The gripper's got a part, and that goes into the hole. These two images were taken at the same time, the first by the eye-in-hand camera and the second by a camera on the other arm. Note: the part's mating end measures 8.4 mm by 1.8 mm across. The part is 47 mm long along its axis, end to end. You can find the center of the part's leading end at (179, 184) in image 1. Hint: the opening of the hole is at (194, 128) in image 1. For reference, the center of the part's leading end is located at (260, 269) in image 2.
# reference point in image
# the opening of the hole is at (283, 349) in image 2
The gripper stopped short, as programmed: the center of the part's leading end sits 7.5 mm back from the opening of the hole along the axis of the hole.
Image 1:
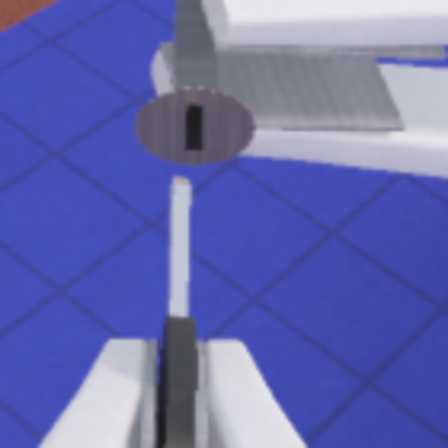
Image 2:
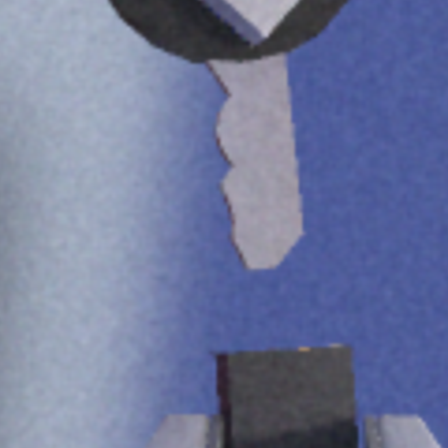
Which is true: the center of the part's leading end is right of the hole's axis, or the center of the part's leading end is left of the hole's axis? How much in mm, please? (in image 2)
left, 2 mm
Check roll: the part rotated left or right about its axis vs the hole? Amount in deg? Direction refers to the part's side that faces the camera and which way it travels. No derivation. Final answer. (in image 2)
left, 4°
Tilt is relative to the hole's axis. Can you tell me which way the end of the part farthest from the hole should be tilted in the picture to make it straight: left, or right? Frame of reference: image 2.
Right
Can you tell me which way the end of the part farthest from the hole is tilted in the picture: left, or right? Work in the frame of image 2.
Left
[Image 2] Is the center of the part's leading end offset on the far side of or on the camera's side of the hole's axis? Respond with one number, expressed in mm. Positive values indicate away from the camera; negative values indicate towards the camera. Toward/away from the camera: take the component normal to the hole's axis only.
+1
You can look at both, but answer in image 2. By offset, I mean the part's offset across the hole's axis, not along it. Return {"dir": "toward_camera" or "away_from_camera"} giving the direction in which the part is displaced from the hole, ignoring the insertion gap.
{"dir": "away_from_camera"}
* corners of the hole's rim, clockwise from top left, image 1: (186, 104), (204, 104), (202, 150), (185, 150)
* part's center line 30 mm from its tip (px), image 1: (173, 424)
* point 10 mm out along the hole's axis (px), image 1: (194, 195)
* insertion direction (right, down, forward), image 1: [0.04, -0.73, 0.69]
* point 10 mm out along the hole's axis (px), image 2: (276, 240)
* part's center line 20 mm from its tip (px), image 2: (240, 59)
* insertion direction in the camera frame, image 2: [0.06, 0.98, -0.21]
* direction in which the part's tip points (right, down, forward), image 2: [0.10, 0.97, -0.21]
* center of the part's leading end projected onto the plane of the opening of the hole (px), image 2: (265, 351)
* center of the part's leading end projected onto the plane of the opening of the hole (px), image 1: (180, 134)
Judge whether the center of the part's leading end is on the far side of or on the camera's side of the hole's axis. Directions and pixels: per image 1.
far side
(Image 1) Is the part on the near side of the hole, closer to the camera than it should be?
No
